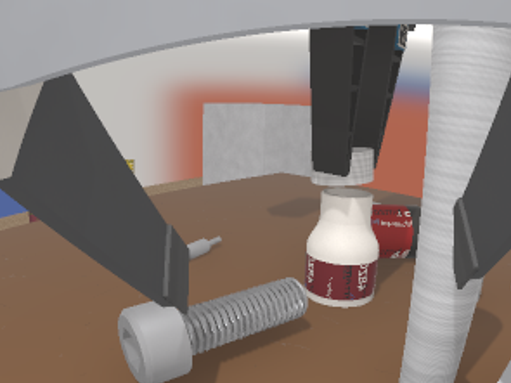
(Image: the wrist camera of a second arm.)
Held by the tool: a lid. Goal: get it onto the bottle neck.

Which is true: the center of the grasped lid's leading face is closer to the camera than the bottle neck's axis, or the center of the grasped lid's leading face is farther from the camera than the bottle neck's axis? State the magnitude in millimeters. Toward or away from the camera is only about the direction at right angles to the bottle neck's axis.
Hard to tell from this view: somewhere between 4.0 mm closer and 17.0 mm farther. A closer look or another angle would help.
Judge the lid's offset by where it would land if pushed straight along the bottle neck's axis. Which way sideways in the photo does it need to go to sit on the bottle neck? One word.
right
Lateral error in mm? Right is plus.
-3.1 mm
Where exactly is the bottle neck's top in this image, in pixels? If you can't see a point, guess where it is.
(347,192)
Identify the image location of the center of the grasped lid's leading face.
(342,180)
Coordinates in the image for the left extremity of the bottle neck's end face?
(322,190)
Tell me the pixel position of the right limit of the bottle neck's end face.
(372,194)
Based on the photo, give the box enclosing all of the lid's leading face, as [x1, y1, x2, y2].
[311, 175, 373, 186]
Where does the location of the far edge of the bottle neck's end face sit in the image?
(347,187)
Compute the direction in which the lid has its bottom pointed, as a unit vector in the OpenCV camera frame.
[0.05, 0.93, 0.37]
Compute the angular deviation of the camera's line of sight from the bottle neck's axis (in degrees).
79 degrees
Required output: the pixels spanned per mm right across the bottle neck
1.9
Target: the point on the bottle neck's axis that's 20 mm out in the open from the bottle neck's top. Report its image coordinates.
(350,155)
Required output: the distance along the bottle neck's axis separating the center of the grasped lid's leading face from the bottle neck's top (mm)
6.2 mm
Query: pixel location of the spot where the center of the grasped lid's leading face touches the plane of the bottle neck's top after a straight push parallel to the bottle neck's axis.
(341,191)
